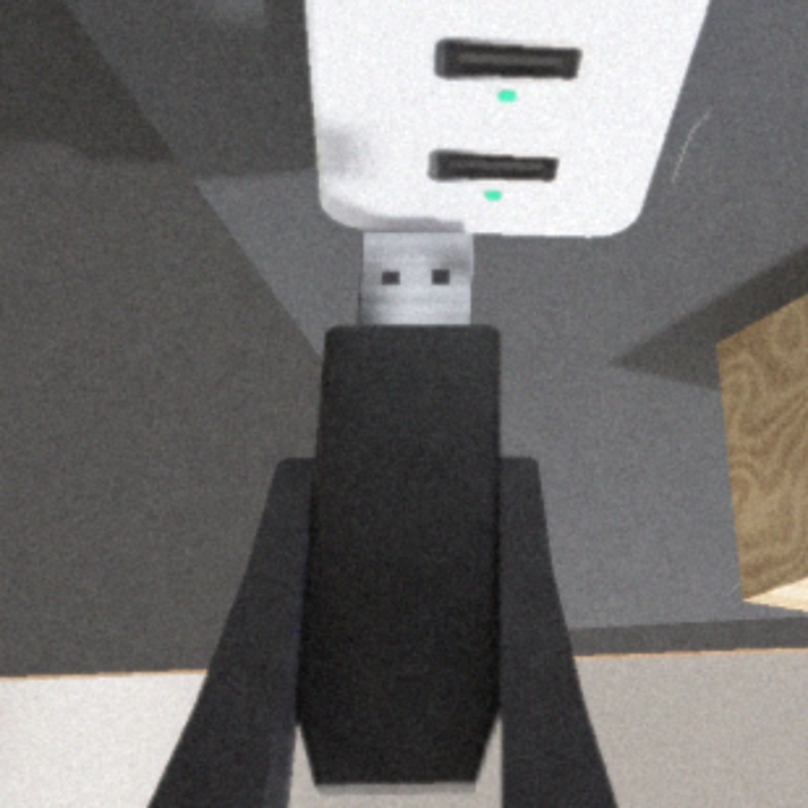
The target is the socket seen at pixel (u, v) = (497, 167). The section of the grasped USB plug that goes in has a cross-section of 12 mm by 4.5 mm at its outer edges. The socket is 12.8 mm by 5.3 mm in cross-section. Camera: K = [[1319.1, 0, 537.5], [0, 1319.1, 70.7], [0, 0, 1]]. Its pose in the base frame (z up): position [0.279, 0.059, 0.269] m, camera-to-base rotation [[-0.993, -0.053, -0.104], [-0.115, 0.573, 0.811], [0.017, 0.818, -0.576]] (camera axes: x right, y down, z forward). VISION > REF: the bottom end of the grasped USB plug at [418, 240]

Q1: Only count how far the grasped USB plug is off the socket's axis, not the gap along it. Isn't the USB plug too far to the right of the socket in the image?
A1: No

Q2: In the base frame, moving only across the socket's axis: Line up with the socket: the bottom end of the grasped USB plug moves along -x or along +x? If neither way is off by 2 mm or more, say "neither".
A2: -x

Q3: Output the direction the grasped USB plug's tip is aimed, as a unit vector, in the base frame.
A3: [0.00, 0.00, -1.00]

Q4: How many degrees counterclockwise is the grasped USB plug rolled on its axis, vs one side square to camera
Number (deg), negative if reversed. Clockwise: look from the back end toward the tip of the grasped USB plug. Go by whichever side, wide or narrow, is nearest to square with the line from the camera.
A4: +4

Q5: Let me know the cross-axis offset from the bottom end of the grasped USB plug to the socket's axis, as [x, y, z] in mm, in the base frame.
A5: [-7.5, -14.0, 0.0]

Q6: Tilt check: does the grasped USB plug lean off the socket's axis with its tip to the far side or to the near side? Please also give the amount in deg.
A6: 0°

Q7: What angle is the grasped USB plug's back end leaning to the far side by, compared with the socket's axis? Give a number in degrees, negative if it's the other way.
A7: 0

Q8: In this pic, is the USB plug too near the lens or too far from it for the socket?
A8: Too far

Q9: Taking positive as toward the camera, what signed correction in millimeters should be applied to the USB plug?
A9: +13.6 mm

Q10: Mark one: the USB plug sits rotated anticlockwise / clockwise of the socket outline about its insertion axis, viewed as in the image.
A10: anticlockwise

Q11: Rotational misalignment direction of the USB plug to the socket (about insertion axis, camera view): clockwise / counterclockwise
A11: counterclockwise
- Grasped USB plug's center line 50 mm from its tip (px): [398, 740]
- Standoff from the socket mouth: 1.4 mm
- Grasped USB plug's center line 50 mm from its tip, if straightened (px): [398, 740]
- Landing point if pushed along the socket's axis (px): [419, 228]
